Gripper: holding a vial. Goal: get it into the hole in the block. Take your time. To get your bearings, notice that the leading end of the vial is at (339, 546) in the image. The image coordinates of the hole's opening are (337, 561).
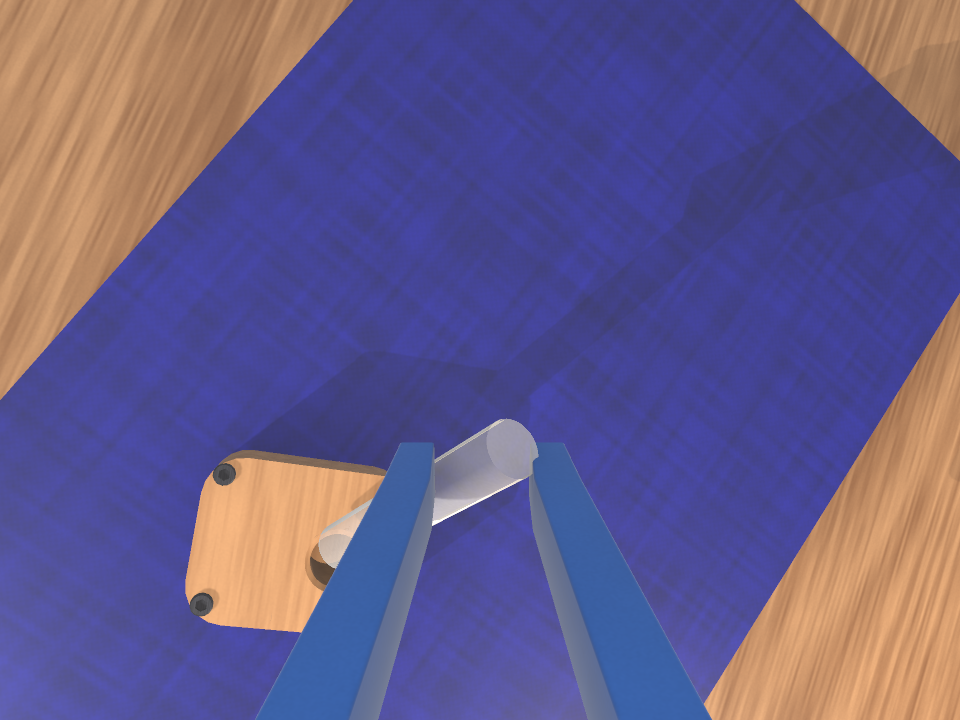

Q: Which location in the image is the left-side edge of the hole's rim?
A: (310, 562)
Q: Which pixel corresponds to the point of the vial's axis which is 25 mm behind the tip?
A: (379, 524)
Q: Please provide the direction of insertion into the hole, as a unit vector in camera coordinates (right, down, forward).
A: [-0.24, 0.05, 0.97]
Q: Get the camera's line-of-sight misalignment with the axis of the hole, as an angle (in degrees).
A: 11
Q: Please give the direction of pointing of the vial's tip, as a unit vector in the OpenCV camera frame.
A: [-0.55, 0.41, 0.73]
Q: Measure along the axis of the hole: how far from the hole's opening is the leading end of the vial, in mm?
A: Unclear when looking along the axis: roughly 0 to 21 mm. A look from the side would help.
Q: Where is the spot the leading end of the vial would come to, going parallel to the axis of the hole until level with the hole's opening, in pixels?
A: (337, 542)
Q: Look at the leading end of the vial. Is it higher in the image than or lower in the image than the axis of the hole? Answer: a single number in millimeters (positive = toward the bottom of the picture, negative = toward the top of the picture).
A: -5.6
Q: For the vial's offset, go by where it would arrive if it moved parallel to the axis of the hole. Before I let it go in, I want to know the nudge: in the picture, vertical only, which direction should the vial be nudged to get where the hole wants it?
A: Down
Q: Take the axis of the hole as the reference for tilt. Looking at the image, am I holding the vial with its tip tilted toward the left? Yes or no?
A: Yes
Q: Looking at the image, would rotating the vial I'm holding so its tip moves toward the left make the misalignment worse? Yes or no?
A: Yes
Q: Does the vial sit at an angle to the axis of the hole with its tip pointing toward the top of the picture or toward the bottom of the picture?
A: Down
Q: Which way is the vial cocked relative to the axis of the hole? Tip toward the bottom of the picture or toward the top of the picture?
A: Down
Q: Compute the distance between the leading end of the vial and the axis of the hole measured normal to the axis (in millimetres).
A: 5.6
